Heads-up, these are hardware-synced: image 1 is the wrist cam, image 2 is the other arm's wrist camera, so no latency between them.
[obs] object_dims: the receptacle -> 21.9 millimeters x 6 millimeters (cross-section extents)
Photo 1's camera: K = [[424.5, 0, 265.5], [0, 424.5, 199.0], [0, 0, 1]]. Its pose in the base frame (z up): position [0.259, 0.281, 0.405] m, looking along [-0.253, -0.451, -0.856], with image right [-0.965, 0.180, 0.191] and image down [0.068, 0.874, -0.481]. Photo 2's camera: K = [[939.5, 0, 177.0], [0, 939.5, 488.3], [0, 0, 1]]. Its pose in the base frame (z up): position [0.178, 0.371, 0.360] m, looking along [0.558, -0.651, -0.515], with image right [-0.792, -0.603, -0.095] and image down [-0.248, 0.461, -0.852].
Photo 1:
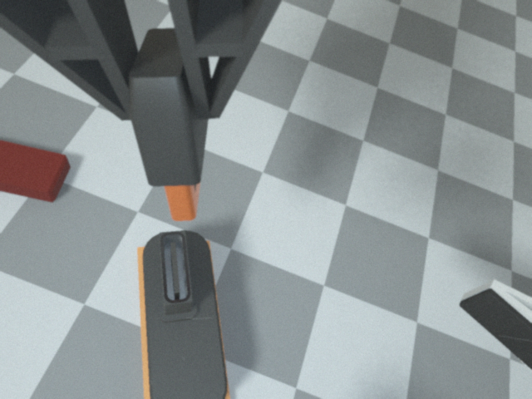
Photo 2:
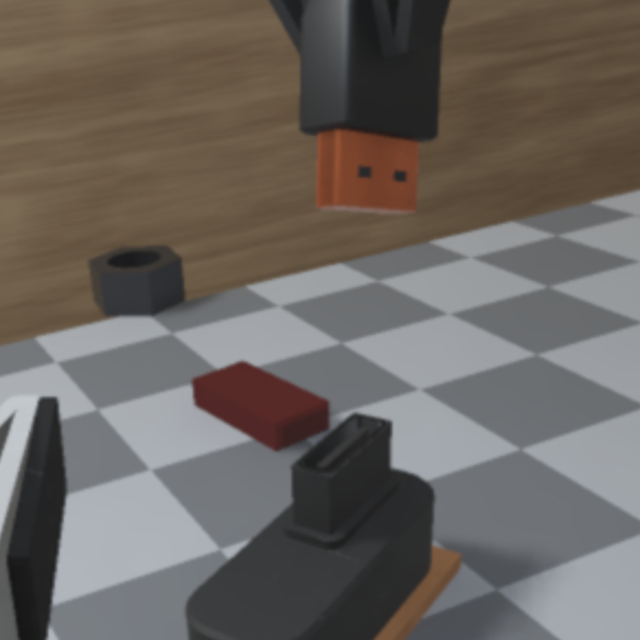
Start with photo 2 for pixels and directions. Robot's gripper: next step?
Tilt the grasped cable plug's back end 20 degrees closer to the camera, pivoting on its leading end. Turn it 11 degrees counterclockwise, as seen from its back end. Shift the grasped cable plug 4 mm left and 1 mm closer to the camera. Then push it straight in.
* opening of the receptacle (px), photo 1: (175, 265)
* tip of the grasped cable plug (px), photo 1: (188, 188)
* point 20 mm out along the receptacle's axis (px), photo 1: (175, 241)
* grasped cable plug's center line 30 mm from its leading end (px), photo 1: (166, 72)
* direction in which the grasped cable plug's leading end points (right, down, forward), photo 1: [0.01, 0.72, 0.70]
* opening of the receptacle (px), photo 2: (343, 442)
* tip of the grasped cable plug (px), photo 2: (367, 210)
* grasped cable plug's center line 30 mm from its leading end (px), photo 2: (373, 15)
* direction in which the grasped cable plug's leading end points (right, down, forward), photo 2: [0.01, 0.98, 0.20]
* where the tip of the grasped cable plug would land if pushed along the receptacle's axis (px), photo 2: (365, 439)
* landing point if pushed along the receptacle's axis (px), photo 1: (183, 255)
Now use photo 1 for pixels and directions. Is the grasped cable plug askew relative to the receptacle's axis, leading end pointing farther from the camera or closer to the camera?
closer
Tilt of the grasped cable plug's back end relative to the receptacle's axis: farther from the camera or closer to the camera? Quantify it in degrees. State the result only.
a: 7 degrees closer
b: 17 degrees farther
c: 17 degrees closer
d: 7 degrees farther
b
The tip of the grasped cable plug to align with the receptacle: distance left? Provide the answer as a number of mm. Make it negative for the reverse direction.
3
